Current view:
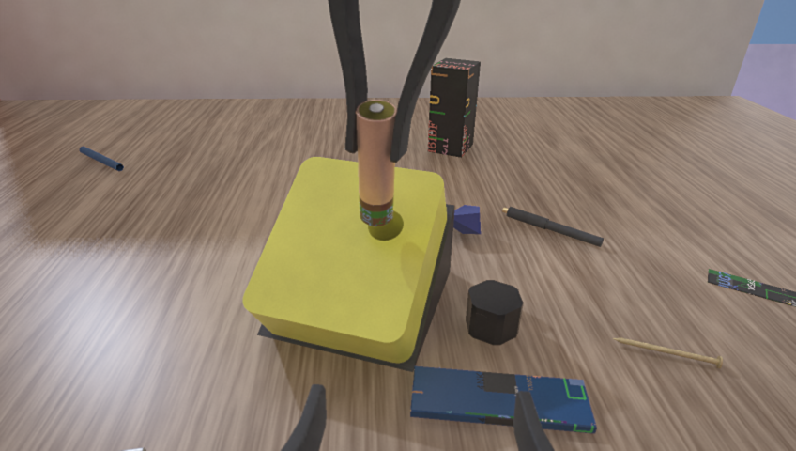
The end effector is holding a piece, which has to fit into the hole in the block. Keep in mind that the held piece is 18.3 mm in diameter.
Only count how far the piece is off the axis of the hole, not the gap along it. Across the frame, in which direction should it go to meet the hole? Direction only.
right
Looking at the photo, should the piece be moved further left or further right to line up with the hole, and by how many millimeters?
Further right, 3 mm
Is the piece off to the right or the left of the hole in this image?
The left
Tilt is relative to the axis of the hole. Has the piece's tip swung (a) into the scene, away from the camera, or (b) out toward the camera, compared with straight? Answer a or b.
b
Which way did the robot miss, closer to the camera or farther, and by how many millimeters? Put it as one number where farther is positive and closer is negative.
+2 mm
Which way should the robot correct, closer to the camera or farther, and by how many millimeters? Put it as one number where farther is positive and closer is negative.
-2 mm
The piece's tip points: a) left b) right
a
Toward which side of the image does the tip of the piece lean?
Left
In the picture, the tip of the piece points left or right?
left
